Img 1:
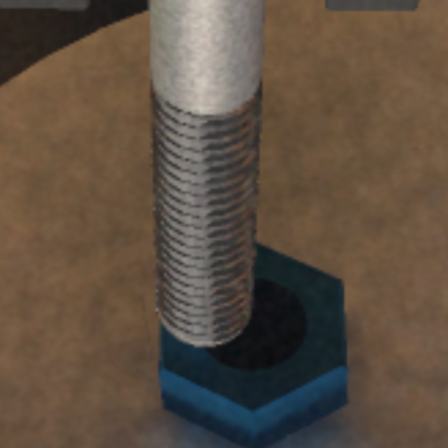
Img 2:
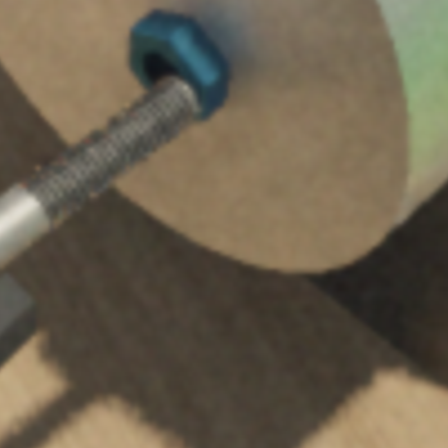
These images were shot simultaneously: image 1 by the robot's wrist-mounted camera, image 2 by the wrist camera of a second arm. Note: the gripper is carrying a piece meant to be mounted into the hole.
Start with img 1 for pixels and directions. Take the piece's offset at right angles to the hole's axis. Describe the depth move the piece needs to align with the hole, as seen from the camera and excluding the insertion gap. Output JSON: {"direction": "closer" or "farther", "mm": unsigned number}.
{"direction": "closer", "mm": 2}

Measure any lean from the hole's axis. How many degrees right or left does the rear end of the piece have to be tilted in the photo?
3° left.

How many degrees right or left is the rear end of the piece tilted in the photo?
3° right.

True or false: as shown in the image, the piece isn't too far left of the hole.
False

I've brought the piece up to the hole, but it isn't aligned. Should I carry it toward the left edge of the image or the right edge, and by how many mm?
The right edge, 4 mm

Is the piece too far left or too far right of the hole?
left
